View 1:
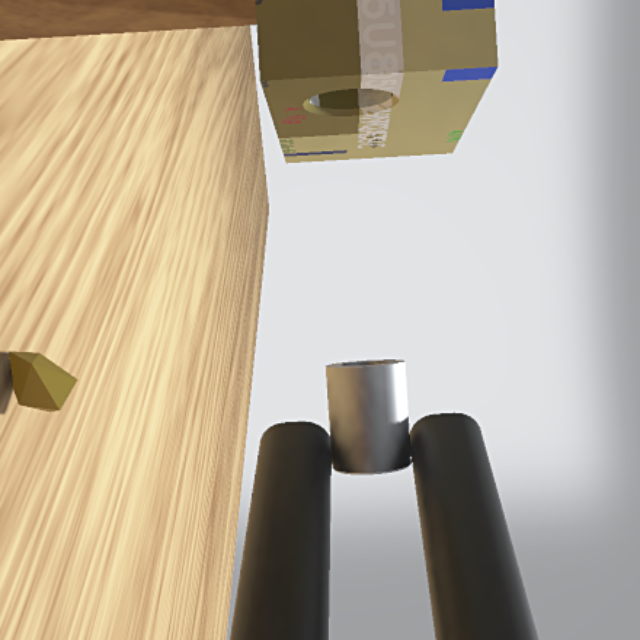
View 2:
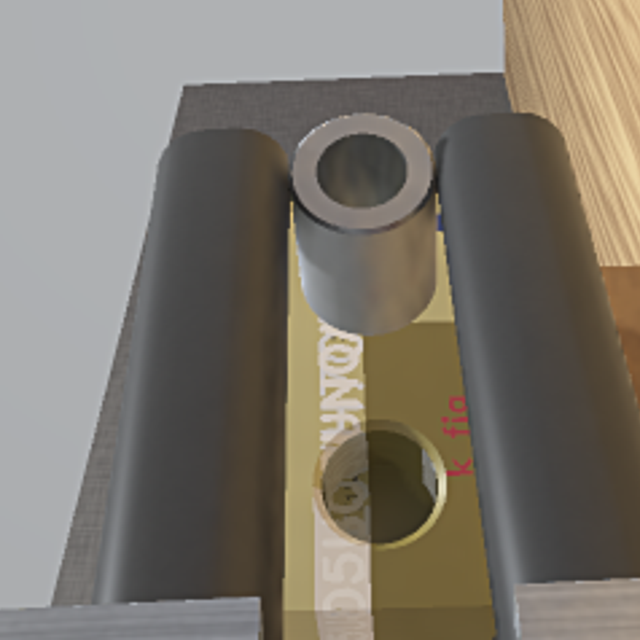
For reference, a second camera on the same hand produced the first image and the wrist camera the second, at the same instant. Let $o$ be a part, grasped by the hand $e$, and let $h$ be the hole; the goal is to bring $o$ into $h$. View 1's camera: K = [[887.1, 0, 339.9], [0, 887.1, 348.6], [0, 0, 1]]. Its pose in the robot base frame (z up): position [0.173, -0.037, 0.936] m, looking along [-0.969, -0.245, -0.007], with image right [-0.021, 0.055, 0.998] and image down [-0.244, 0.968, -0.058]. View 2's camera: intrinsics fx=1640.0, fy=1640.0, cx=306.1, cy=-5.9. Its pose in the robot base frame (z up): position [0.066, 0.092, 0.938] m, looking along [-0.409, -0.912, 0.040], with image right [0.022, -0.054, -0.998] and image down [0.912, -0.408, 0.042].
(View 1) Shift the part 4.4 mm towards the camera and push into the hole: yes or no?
No. Swing the part's tail end 4 degrees towards the camera, pivoting on its leading end. Then make that move, and push it straight in.
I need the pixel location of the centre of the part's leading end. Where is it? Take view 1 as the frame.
x=365, y=363
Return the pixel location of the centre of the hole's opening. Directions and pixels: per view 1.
x=351, y=103
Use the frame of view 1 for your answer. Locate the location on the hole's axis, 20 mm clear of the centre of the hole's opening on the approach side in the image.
x=358, y=221
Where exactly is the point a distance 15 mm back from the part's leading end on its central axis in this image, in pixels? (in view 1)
x=370, y=449
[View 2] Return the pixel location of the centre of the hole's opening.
x=379, y=482
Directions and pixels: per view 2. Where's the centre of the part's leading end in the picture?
x=369, y=275
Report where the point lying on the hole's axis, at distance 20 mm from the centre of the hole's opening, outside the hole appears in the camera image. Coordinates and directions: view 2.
x=375, y=414
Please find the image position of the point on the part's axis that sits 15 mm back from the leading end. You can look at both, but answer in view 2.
x=363, y=189
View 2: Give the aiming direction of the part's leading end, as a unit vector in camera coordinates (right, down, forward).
[0.06, 0.67, 0.74]
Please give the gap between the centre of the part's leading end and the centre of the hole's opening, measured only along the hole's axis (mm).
43.9 mm
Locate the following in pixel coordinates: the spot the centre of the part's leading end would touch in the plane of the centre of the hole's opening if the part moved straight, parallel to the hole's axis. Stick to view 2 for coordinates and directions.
x=378, y=447
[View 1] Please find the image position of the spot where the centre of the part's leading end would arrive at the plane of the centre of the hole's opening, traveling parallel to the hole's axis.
x=350, y=110
